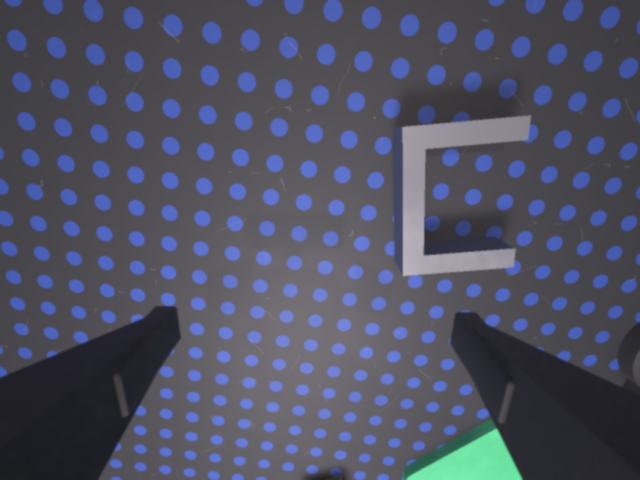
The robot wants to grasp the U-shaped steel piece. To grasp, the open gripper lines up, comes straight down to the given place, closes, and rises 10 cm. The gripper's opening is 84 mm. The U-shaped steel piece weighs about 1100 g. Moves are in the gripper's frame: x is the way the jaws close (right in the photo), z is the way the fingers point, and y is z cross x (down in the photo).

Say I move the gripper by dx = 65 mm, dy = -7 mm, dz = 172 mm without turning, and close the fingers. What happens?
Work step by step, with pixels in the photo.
Open fingertips: [346, 200] and [448, 202]
Their height above the table: 13 mm
Way in: clear.
The fingers overlap it by 18 mm from their tips.
Width at the pads: 17 mm
Once gripped, the pads press on it head-on.
Weight: about 1100 g
Center of mass: [439, 199], 25 mm horizontally from the middle of where it's gripped
The pads can hold that.
Answer: It's held firmly, and lifts cleanly.
